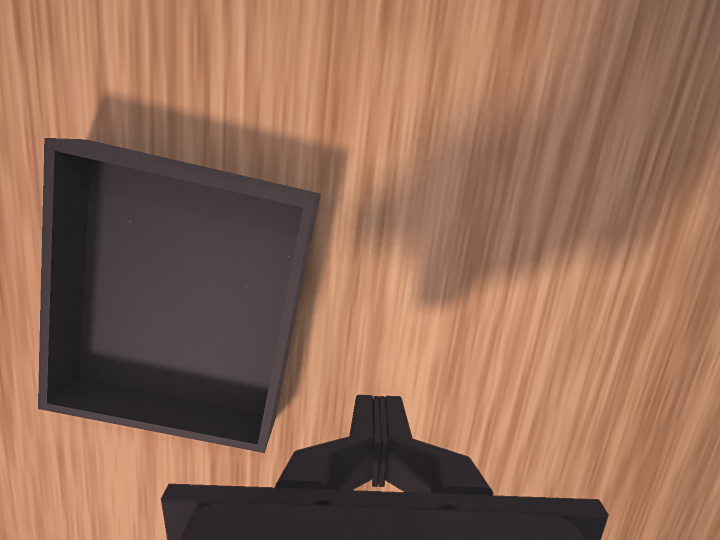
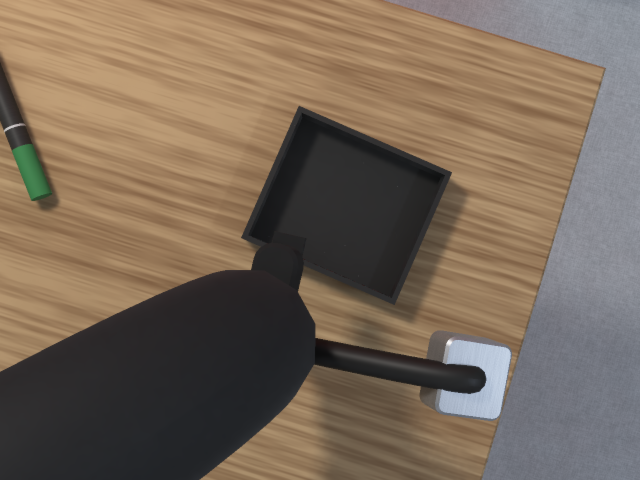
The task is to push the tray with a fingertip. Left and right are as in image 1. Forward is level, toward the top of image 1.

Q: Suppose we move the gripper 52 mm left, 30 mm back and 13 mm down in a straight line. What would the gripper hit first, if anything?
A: Nothing
